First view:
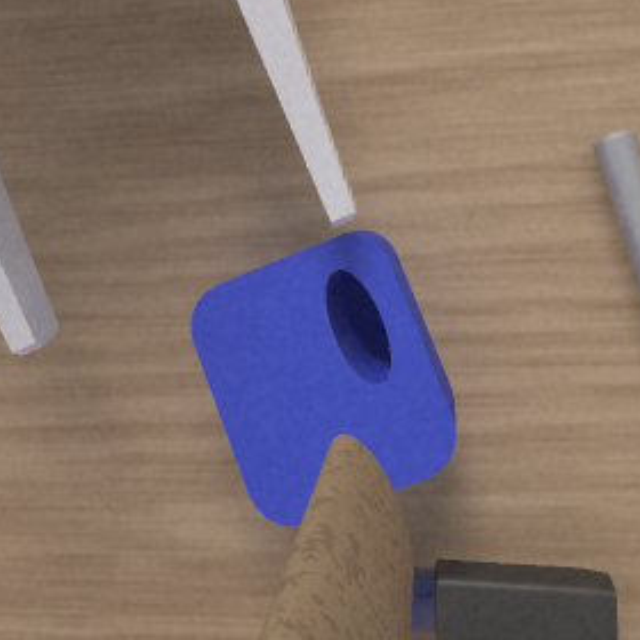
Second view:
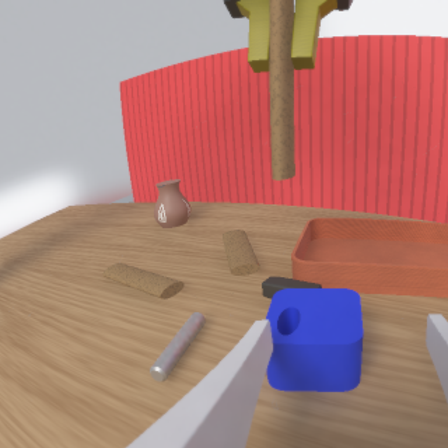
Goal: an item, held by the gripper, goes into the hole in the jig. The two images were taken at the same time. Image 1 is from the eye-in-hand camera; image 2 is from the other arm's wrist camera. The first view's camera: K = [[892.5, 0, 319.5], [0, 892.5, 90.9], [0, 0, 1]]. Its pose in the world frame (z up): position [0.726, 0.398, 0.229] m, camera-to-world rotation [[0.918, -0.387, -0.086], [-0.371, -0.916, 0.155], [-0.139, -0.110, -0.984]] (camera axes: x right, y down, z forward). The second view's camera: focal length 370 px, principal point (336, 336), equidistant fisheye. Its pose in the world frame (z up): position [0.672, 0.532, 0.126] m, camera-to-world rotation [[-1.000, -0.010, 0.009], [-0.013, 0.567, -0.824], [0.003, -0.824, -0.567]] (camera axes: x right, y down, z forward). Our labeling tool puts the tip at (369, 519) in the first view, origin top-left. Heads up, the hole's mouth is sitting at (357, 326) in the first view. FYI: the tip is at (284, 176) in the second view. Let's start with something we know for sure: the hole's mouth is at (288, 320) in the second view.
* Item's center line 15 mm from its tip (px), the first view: (360, 566)
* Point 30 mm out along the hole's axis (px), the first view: (342, 350)
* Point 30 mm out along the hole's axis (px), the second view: (284, 264)
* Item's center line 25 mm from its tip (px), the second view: (282, 123)
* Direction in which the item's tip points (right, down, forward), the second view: [-0.01, 0.84, 0.54]
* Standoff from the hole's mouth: 67.1 mm
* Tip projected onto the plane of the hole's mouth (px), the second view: (290, 301)
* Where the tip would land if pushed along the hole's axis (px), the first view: (395, 407)
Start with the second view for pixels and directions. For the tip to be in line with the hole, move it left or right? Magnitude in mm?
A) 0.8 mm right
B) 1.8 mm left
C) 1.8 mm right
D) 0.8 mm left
B
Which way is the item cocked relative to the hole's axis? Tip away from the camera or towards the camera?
Towards
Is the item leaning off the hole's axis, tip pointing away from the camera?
No
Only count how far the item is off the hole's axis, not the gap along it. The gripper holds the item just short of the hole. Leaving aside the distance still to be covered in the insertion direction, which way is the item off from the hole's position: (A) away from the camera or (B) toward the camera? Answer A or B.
A
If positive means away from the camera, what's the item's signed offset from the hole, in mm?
+18.8 mm
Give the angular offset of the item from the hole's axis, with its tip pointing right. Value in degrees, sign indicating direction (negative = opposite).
-0.5
